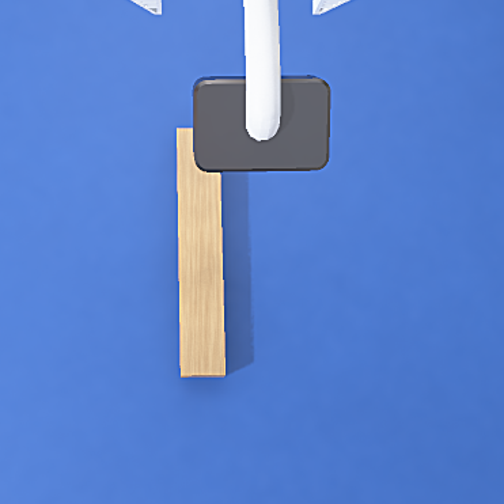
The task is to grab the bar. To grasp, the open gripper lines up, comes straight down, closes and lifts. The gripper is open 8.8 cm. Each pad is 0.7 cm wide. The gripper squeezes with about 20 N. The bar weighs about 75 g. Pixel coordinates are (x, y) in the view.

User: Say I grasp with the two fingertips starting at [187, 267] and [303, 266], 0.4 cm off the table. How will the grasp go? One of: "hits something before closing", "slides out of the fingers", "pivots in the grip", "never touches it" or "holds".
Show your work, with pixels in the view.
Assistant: Way in: a finger hits the bar at [182, 268].
Answer: hits something before closing
